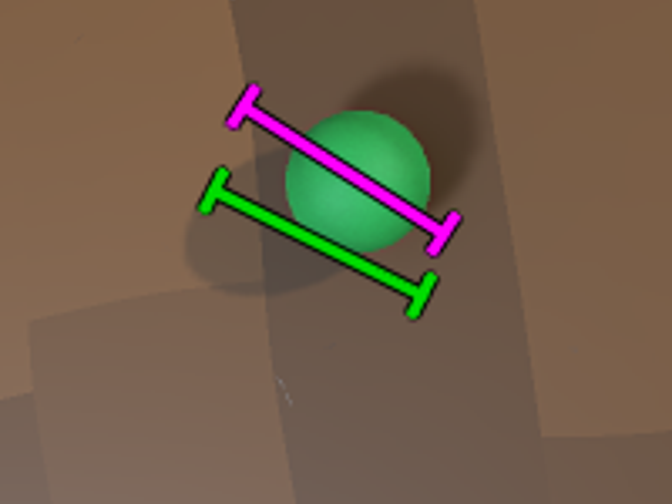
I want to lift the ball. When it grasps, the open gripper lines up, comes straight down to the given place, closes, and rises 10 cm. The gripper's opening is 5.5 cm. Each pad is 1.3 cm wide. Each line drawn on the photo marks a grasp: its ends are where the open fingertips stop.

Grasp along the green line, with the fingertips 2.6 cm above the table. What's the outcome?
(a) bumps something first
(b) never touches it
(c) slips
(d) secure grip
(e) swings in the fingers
c
